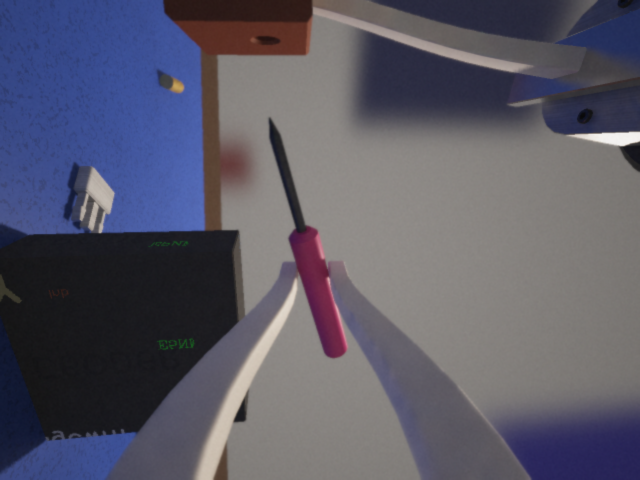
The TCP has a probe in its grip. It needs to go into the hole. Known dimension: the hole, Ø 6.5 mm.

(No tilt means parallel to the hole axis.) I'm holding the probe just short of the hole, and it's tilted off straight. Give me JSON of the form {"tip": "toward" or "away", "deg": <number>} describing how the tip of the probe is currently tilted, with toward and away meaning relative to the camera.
{"tip": "toward", "deg": 13.3}

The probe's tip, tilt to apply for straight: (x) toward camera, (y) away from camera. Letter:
y

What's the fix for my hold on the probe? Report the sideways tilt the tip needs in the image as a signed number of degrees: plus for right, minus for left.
14.0°

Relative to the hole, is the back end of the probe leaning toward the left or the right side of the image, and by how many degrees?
Toward the right side, 14.0 degrees
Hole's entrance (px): (265,40)
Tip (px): (269,117)
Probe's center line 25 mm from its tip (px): (292,196)
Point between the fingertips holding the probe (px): (313,265)
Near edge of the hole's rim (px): (265,36)
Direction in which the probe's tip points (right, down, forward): [-0.21, -0.83, -0.51]
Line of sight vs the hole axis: 75.0°
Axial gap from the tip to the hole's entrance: 19.4 mm
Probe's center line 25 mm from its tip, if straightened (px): (273,203)
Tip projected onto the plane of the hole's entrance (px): (265,41)
